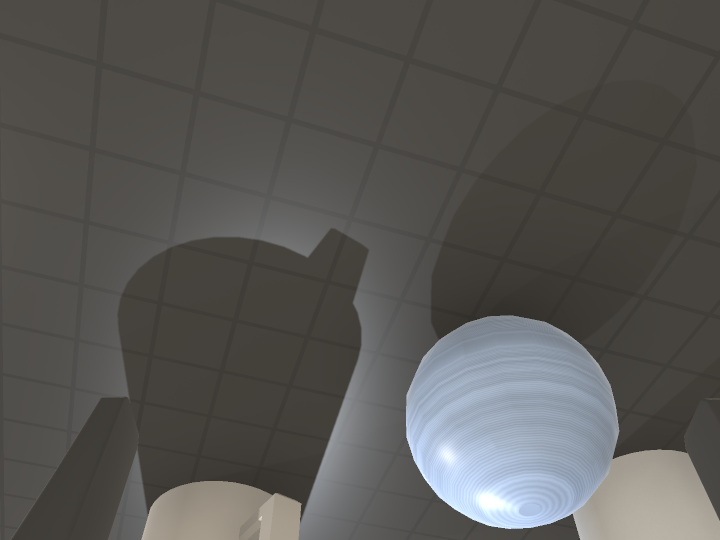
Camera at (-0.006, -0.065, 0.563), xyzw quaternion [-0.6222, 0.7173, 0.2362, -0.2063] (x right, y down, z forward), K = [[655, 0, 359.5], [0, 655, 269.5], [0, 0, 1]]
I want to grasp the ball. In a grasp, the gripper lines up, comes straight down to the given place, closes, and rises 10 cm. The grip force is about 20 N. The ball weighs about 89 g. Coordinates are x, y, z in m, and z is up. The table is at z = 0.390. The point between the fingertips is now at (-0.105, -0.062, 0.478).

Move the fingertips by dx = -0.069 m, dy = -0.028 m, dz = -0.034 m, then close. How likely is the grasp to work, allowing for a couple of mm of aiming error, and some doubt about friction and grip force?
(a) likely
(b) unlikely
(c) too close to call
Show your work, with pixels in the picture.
Open fingertips: (339, 473) and (707, 474)
Their height above the table: 0.055 m
Way in: clear.
The fingers overlap it by 0.011 m from their tips.
They meet a corner or a slope.
That's too steep for friction to hold.
Answer: b
